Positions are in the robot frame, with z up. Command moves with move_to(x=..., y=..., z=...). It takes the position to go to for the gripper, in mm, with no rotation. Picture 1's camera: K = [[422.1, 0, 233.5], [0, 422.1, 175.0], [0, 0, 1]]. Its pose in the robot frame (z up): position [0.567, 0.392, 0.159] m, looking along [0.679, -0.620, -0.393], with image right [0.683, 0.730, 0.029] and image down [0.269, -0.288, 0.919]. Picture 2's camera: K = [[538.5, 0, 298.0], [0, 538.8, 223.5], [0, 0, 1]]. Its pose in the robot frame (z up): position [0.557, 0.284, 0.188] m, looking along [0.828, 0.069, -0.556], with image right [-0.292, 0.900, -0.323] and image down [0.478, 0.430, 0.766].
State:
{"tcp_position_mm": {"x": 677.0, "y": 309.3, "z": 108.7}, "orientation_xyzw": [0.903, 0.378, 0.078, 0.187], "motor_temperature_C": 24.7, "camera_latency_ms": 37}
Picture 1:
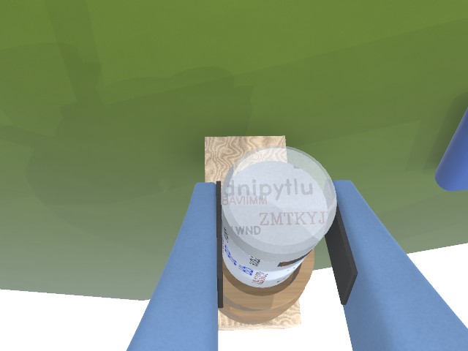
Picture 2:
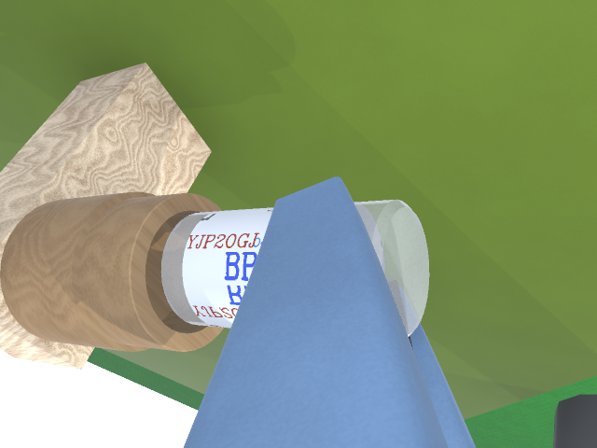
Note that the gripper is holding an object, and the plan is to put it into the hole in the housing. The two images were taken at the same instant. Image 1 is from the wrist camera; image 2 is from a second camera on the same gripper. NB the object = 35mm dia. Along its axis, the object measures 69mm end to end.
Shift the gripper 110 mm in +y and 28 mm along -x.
move_to(x=649.0, y=419.3, z=108.7)
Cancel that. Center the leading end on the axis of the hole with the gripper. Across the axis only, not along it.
move_to(x=676.9, y=309.2, z=110.0)
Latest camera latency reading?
37 ms
